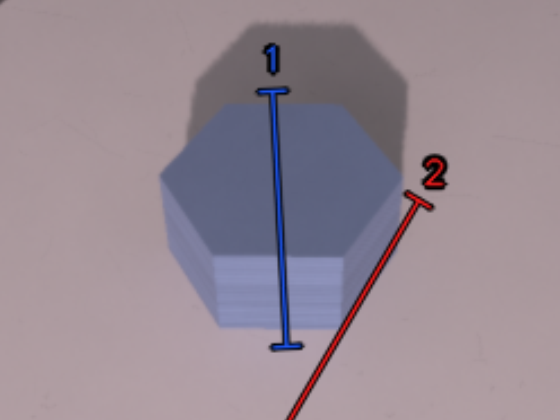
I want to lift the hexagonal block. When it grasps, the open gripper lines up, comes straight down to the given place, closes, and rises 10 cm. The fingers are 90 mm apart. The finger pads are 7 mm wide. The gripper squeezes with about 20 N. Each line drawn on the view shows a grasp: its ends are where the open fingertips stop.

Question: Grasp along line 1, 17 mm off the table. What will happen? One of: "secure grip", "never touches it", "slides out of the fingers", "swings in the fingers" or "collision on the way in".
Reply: secure grip
